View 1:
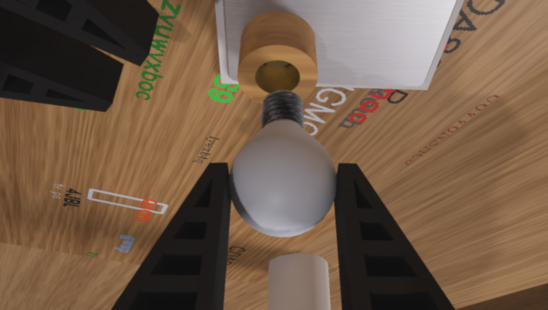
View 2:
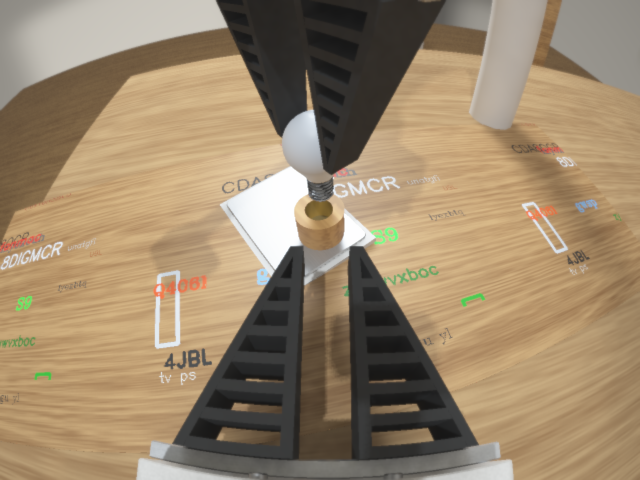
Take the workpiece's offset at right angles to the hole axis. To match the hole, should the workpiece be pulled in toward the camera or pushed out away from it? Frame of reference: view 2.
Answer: Pulled in

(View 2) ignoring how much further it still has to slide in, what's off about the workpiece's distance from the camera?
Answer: it's too far

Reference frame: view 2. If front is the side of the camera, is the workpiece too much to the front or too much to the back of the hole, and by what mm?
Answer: Too much to the back, 3.5 mm.

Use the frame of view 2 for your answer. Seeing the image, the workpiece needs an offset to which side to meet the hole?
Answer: The left
